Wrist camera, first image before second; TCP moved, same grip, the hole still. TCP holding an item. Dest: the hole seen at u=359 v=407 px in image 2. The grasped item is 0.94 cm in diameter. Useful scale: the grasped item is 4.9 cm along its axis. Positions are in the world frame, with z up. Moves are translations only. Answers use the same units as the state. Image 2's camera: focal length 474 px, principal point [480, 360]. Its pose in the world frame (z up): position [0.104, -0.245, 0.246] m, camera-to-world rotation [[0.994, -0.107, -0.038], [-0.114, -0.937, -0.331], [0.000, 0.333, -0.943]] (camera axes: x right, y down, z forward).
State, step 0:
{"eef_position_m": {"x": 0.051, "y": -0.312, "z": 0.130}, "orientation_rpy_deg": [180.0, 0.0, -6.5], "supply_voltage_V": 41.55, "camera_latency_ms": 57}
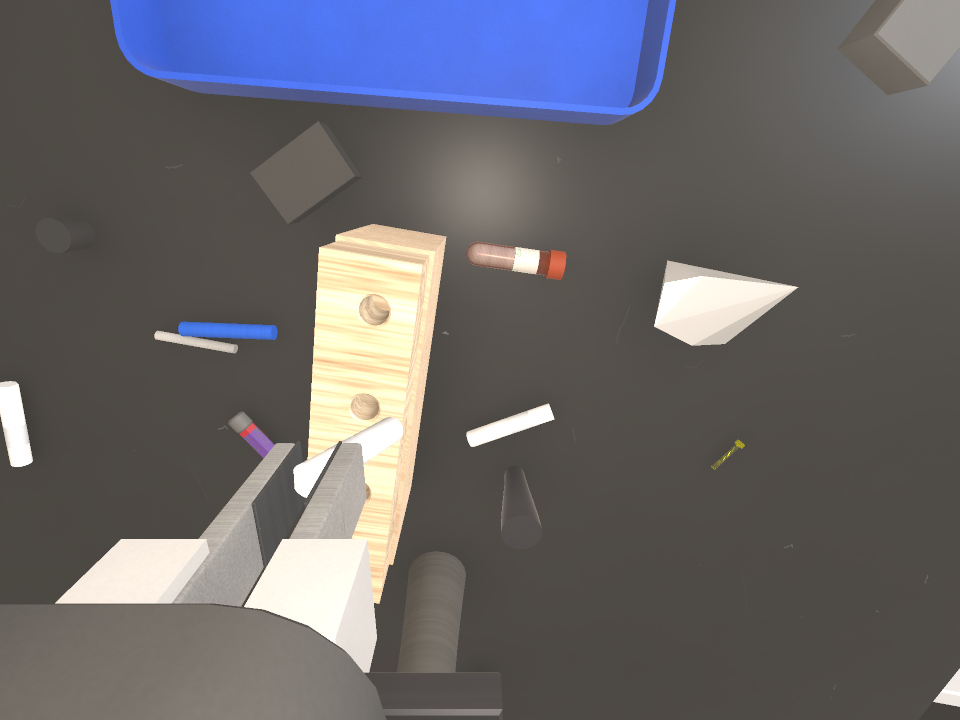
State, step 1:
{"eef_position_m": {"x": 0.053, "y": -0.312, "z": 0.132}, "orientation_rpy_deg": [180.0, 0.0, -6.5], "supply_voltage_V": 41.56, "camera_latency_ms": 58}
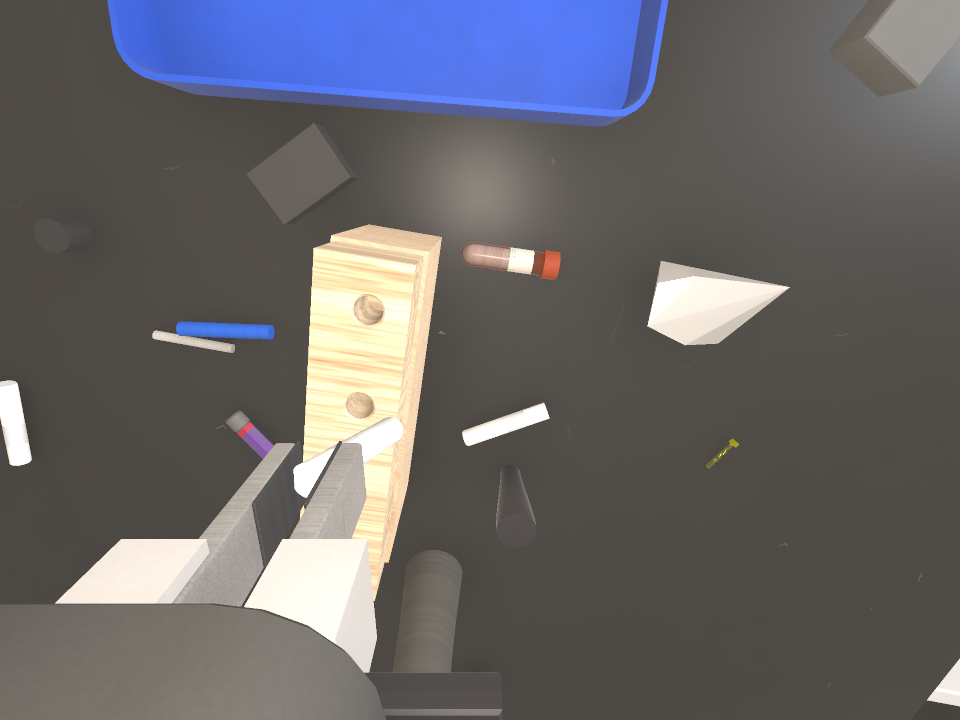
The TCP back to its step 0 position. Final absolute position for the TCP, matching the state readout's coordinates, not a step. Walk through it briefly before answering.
Now at {"x": 0.053, "y": -0.312, "z": 0.132}
Move by {"x": -0.002, "y": 0.000, "z": -0.002}
x: 0.053 - 0.002 = 0.051
y: -0.312 + 0.000 = -0.312
z: 0.132 - 0.002 = 0.130
So: {"x": 0.051, "y": -0.312, "z": 0.130}

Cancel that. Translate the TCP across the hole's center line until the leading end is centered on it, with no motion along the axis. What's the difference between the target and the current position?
{"x": -0.012, "y": 0.008, "z": 0.000}
